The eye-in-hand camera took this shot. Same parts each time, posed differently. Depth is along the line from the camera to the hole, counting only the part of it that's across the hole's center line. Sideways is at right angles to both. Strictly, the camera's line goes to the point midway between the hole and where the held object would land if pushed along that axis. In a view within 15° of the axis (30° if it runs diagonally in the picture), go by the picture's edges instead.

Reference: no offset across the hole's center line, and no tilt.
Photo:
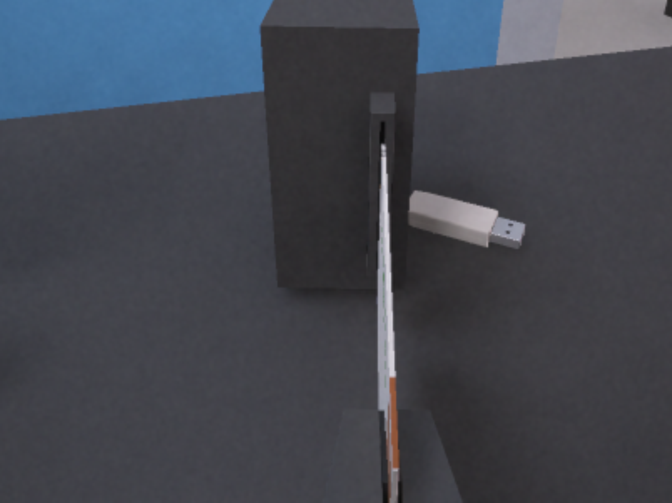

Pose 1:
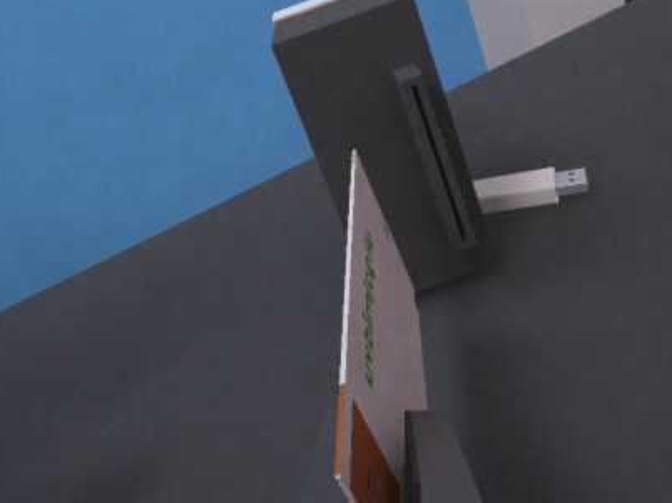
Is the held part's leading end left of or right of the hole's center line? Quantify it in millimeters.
22 mm left

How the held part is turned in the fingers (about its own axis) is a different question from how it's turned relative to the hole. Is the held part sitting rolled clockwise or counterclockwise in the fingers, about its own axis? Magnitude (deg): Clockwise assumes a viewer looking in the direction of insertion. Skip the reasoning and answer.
20° counterclockwise

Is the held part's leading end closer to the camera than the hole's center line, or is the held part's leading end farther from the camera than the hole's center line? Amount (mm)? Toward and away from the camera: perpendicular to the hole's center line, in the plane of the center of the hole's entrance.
3 mm farther

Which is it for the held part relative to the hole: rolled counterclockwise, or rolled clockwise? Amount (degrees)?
1° counterclockwise

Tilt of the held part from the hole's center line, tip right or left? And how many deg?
11° right

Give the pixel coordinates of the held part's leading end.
(386, 226)

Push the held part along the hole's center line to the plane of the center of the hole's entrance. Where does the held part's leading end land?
(379, 206)

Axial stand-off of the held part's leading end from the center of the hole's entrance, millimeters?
14 mm

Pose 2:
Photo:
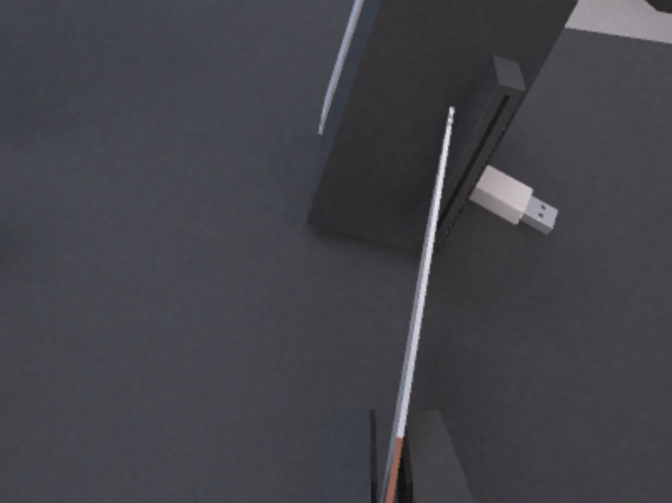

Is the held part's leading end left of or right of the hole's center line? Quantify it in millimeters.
7 mm left

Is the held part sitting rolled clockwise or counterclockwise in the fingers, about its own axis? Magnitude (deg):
2° clockwise

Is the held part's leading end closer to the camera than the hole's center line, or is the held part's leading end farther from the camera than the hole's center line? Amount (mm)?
2 mm closer

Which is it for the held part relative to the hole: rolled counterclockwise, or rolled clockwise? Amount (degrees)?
13° counterclockwise

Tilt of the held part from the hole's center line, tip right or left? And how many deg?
10° right

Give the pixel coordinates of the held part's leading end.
(437, 180)

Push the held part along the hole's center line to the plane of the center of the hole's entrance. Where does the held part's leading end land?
(437, 170)

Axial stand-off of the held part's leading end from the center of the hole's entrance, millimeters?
4 mm

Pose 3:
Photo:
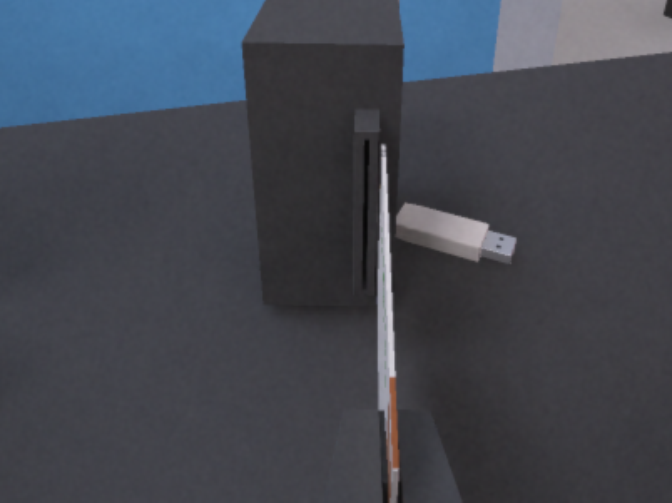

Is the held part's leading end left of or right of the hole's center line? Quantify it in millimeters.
5 mm right

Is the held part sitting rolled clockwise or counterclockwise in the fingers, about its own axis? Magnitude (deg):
0°

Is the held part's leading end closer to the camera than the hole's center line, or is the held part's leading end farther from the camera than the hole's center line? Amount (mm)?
3 mm closer

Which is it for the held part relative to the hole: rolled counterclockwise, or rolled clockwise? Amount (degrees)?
0°

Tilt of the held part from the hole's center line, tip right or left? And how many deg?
0°

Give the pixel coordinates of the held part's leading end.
(381, 226)

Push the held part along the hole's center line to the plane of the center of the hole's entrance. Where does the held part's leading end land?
(380, 211)

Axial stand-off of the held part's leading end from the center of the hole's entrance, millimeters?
7 mm

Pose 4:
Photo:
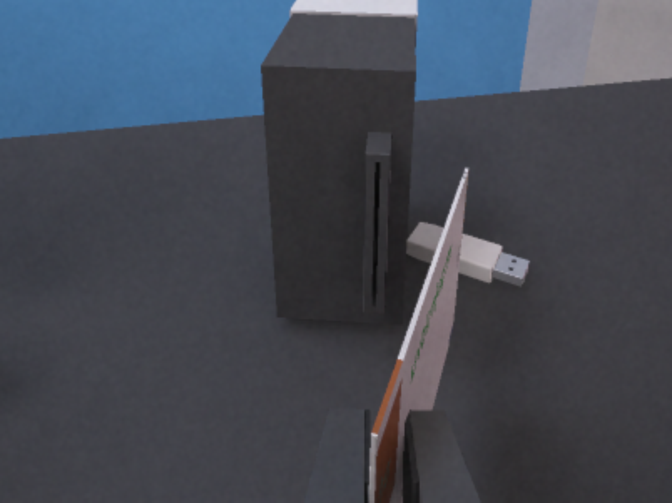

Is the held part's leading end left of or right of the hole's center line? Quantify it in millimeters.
24 mm right

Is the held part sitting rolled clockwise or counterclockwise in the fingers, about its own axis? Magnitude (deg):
1° clockwise

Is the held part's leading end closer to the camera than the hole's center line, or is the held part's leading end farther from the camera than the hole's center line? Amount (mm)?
4 mm closer

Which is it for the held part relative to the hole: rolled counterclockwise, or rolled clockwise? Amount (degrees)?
0°

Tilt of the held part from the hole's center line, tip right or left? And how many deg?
14° right

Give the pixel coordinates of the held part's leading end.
(458, 253)

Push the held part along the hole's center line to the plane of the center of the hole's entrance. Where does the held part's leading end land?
(456, 229)

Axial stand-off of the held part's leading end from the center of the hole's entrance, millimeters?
11 mm

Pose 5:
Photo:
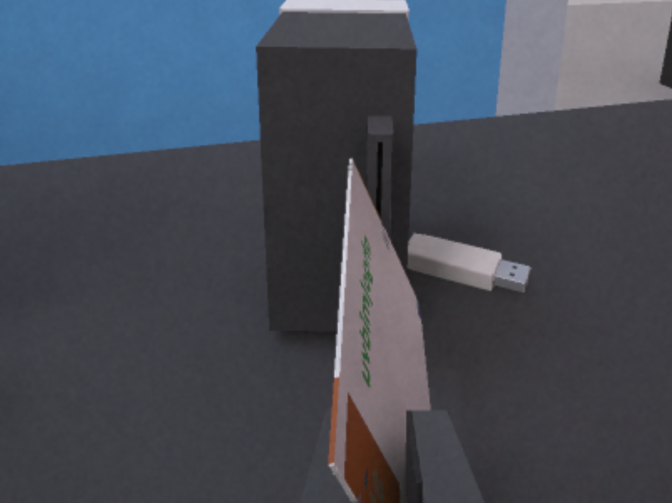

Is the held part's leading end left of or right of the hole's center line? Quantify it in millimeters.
2 mm right

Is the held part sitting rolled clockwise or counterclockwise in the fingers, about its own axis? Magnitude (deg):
22° counterclockwise

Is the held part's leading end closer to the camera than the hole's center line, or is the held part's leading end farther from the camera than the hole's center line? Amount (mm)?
1 mm farther

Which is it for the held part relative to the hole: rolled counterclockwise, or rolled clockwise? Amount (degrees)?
22° counterclockwise

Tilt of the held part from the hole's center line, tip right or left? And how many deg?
0°

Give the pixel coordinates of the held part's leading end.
(386, 235)

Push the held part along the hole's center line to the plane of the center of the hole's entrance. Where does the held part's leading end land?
(386, 231)

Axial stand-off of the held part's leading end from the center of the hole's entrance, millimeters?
2 mm

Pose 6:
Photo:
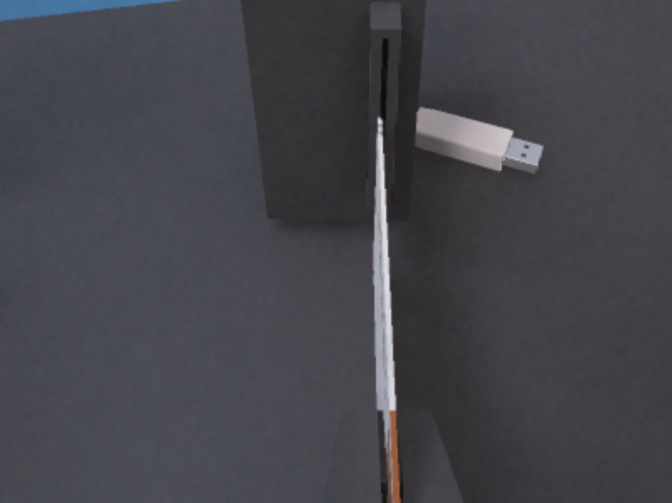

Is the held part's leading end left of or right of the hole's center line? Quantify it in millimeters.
2 mm left

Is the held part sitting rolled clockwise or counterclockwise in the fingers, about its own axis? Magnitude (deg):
0°

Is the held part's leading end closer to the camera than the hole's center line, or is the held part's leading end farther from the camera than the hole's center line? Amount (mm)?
20 mm farther

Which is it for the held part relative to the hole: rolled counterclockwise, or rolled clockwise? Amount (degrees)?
0°

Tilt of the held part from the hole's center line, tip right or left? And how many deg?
1° left

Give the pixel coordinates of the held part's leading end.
(377, 195)

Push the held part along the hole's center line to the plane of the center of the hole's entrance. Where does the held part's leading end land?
(377, 188)

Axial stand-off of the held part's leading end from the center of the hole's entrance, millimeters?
3 mm

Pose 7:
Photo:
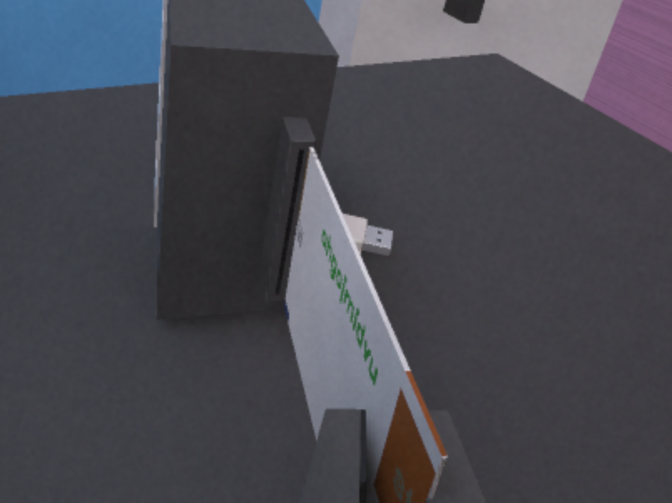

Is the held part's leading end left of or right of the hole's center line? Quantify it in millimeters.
2 mm right

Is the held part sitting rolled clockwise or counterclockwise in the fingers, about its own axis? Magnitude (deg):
10° clockwise

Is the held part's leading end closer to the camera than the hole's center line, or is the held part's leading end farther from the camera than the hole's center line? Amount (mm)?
6 mm closer

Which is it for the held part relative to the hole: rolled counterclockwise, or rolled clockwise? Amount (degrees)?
0°

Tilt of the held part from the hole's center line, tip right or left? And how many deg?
1° left

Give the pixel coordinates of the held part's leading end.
(297, 231)

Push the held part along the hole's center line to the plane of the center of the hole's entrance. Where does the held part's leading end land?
(291, 209)

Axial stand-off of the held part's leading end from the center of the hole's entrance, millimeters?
10 mm
